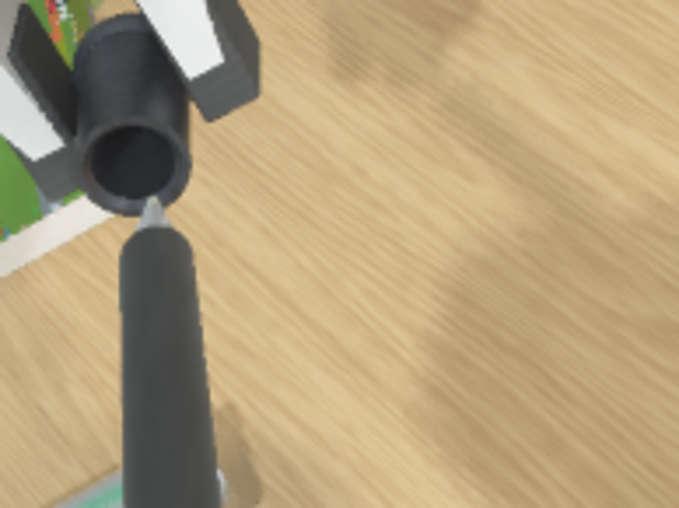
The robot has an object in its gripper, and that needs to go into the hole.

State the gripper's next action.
Tilt the object's rear end 15 deg further from the camera, pivoting on its leading end. Move the object 3 mm to the left. Then push it straight in.
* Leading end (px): (152, 199)
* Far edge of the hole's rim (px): (132, 204)
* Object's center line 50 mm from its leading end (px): (162, 346)
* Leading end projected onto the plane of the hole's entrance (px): (152, 169)
